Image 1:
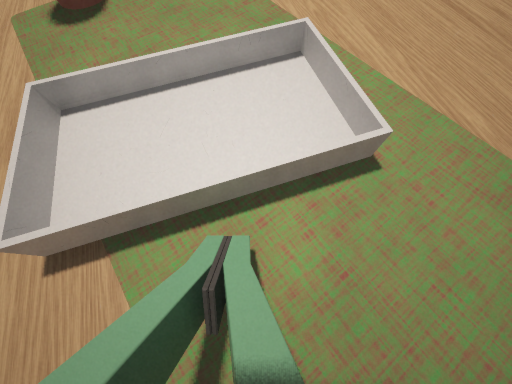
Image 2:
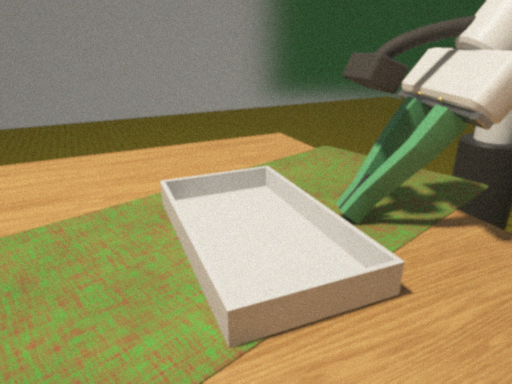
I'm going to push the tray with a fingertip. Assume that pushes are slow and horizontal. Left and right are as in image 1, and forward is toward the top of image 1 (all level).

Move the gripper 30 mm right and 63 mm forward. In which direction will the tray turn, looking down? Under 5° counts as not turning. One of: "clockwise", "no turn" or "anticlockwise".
anticlockwise

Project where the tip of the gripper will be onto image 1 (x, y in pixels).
[279, 154]

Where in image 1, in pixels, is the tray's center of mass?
[198, 124]

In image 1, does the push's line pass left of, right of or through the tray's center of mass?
Right of it
